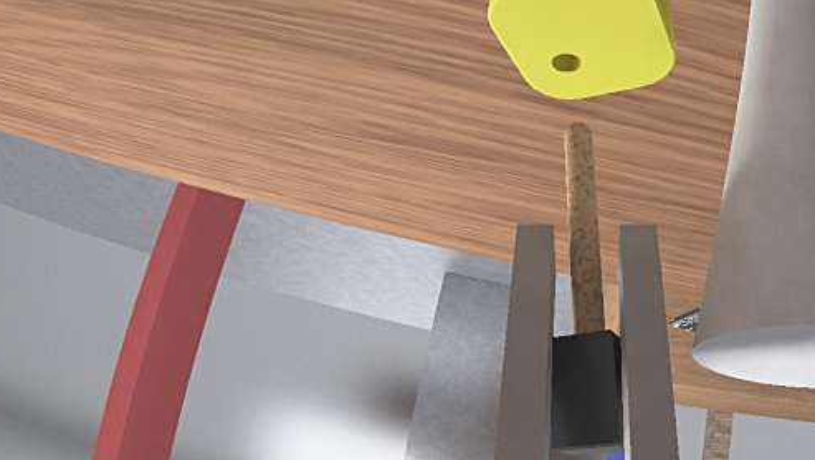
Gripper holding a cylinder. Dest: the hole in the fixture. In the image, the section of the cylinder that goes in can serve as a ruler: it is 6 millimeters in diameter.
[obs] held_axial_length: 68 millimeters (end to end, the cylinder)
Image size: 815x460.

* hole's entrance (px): (566, 63)
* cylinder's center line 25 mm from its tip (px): (583, 230)
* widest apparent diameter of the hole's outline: 30 px
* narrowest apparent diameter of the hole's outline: 19 px
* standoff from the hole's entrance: 19.1 mm
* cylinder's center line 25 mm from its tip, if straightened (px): (576, 229)
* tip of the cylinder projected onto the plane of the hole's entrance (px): (578, 56)
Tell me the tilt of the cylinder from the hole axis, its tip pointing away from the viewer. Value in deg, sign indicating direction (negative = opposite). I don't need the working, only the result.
-1
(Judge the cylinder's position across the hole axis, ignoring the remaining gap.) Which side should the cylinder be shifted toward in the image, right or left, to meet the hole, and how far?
Left, 2.8 mm
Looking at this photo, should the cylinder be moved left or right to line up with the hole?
It should be moved left.
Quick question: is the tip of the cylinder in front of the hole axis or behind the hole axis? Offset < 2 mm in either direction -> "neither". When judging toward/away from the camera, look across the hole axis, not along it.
in front
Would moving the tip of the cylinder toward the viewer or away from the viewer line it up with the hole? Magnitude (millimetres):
2.5 mm away
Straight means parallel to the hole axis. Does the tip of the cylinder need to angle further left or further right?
Further right
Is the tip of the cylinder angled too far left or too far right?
Too far left
